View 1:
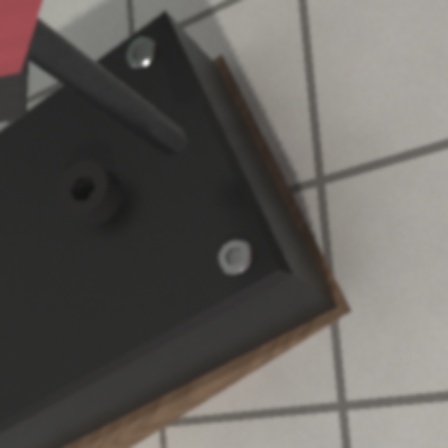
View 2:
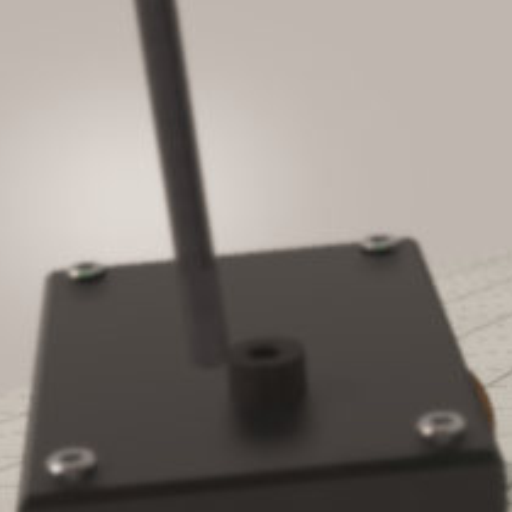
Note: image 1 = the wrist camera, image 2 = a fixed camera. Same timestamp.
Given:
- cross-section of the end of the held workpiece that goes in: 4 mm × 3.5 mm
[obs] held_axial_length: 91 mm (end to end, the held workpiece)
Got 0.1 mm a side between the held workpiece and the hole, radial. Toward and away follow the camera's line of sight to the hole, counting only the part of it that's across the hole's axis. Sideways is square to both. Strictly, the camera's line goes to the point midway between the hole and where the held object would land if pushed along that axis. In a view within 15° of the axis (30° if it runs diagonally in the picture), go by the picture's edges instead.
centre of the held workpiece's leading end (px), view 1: [174, 142]
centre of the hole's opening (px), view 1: [81, 187]
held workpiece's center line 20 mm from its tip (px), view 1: [104, 91]
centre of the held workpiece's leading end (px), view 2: [211, 362]
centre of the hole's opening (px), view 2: [265, 351]
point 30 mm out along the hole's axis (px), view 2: [241, 75]
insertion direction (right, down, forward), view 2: [0.06, 0.95, 0.30]
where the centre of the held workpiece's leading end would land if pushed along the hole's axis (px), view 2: [216, 417]
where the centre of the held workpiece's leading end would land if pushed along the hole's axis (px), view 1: [192, 157]

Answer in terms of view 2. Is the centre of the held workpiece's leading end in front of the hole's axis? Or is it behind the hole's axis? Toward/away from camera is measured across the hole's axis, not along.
in front

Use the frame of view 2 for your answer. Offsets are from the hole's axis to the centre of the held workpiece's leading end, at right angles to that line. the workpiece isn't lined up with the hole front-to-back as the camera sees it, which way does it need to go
back, away from the camera

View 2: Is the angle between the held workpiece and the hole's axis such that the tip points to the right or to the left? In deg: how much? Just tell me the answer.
right, 3°

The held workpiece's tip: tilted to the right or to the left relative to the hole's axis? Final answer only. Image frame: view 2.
right

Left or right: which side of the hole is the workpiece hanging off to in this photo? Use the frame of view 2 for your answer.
left

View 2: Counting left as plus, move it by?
-5.5 mm
